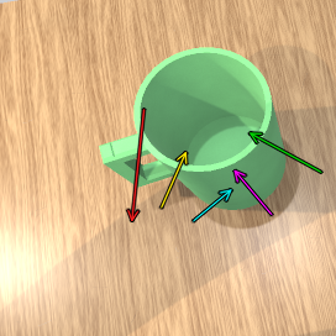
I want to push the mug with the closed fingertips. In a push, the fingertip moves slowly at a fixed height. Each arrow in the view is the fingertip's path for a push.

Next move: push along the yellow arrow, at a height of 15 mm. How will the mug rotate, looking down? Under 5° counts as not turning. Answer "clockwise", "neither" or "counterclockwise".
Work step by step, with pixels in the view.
The push goes from (161, 207) to (185, 152).
In the view, it goes mostly up.
The center of mass is at (215, 144). Projected to the push's height, it's at (221, 155).
The push's line passes left of the center of mass.
Pushing up, left of the center of mass, turns it clockwise.
Answer: clockwise
